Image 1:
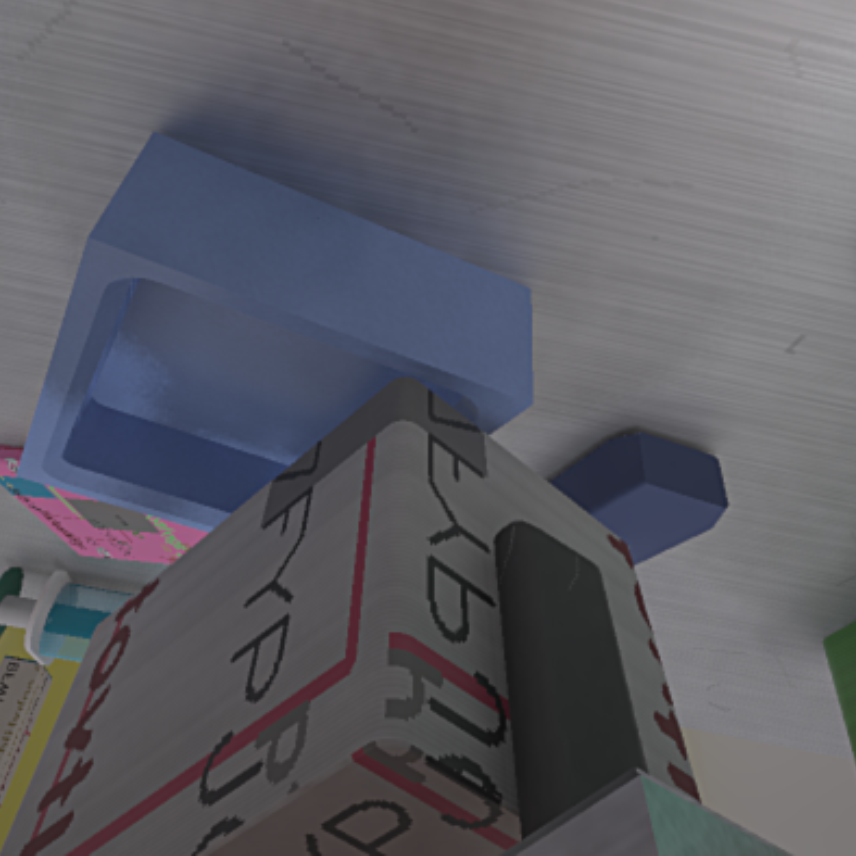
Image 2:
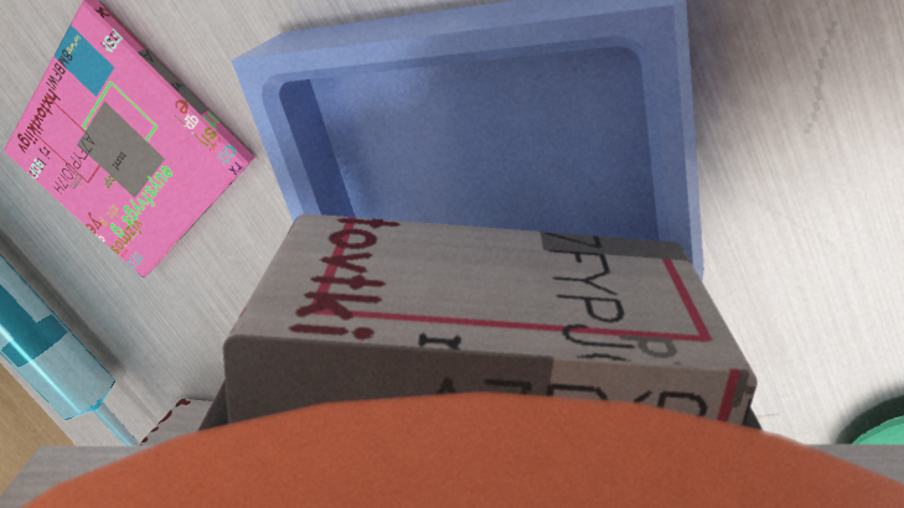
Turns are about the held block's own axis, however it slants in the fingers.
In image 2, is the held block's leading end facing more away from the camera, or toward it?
Away
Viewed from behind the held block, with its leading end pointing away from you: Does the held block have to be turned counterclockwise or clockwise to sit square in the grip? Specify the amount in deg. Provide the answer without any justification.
Counterclockwise, 5°
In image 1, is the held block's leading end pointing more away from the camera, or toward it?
Away
